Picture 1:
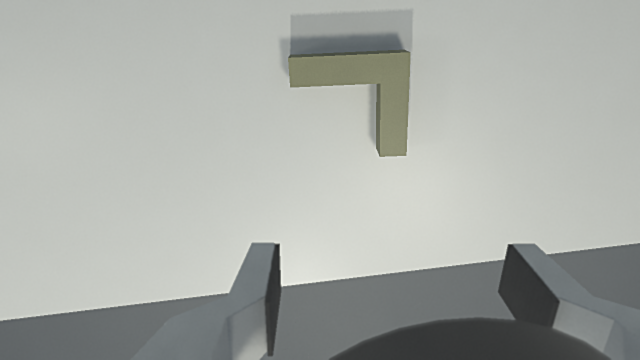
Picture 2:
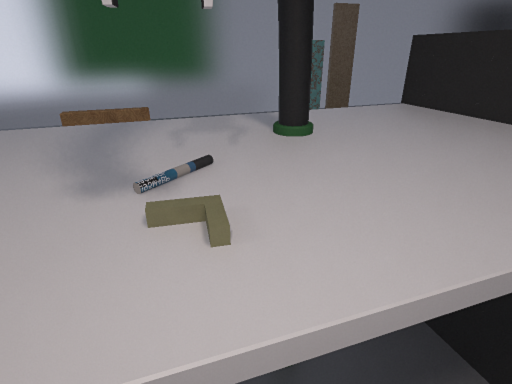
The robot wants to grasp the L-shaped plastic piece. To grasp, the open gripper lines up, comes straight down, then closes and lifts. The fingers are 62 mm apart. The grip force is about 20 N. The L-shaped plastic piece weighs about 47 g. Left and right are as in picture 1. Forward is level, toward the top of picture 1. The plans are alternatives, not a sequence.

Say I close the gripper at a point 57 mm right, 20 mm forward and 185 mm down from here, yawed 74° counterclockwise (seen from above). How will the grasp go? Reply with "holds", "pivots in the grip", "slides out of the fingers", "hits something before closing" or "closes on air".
hits something before closing

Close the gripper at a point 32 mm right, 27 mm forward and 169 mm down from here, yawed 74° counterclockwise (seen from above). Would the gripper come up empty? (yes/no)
yes

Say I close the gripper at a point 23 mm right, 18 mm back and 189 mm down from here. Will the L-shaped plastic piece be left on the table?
No

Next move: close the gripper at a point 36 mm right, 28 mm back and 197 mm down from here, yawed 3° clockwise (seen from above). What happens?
It's held firmly, and lifts cleanly.

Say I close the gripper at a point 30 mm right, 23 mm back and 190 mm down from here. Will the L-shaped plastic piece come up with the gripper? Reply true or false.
true

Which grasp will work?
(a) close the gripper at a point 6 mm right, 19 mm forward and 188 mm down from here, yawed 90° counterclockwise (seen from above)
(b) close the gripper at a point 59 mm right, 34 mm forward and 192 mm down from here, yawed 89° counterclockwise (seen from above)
(a)

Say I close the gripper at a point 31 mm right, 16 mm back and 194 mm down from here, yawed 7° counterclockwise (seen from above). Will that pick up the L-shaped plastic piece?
Yes

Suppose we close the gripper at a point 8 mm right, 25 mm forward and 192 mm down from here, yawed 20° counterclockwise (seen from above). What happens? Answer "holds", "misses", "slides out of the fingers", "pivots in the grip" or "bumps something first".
bumps something first

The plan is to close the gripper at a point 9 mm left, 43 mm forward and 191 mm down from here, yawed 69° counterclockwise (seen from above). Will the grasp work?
Yes

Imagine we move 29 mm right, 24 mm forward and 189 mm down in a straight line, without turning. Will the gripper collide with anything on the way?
Yes.

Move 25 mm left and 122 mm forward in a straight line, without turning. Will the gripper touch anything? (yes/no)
no

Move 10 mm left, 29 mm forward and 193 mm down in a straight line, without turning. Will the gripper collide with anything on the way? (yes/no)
yes

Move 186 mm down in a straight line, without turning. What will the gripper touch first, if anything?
The L-shaped plastic piece
